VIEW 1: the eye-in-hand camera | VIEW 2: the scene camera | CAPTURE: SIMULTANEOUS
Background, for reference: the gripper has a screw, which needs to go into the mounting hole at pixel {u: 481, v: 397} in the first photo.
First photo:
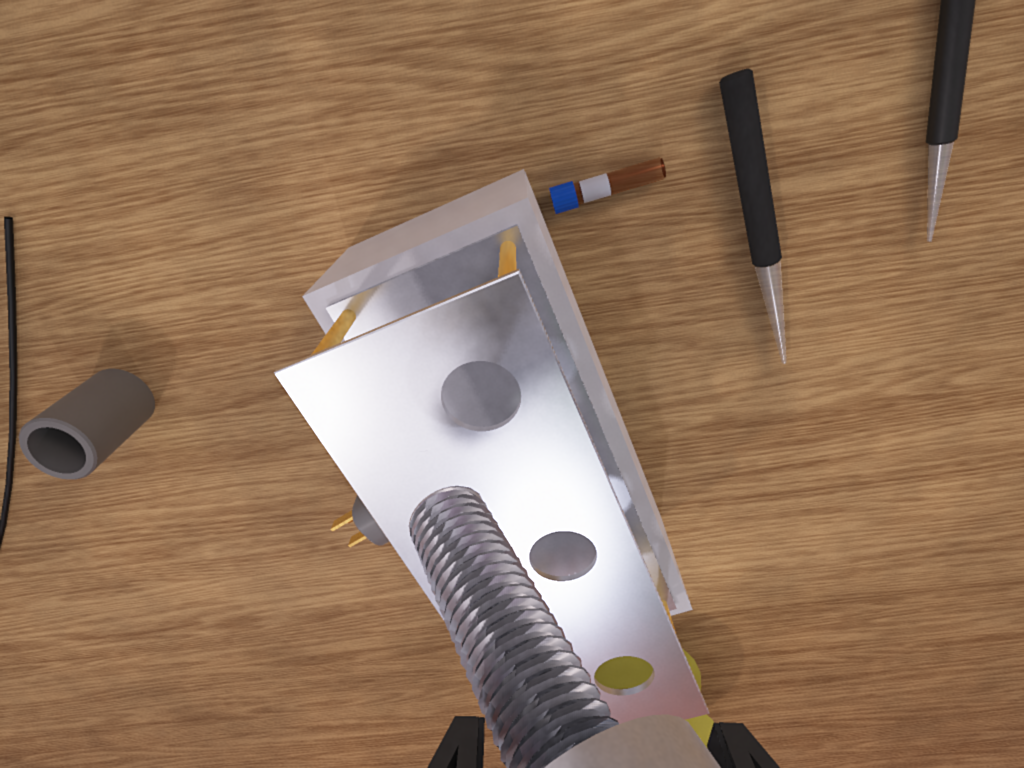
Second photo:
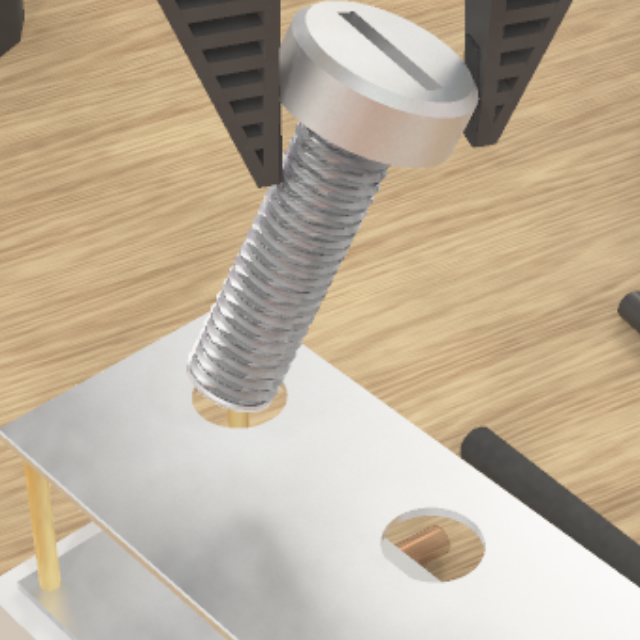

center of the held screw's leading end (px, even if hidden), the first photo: [446, 516]
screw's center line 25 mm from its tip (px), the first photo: [484, 591]
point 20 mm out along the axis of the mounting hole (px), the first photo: [477, 439]
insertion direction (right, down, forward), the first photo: [0.00, -0.46, 0.89]
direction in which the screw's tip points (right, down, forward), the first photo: [-0.40, -0.45, 0.80]
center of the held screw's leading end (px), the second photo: [228, 383]
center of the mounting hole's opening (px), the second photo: [239, 395]
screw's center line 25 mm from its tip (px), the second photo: [274, 288]
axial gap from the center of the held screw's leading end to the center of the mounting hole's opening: 23.1 mm
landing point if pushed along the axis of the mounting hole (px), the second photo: [232, 464]
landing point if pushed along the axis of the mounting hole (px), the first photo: [454, 461]
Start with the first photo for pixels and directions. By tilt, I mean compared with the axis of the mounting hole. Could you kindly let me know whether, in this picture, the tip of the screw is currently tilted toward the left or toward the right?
The tip is tilted toward the left.
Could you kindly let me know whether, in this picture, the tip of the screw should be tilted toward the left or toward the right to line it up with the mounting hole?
The tip should be tilted toward the right.
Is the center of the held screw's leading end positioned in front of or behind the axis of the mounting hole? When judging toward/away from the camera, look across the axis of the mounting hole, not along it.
behind
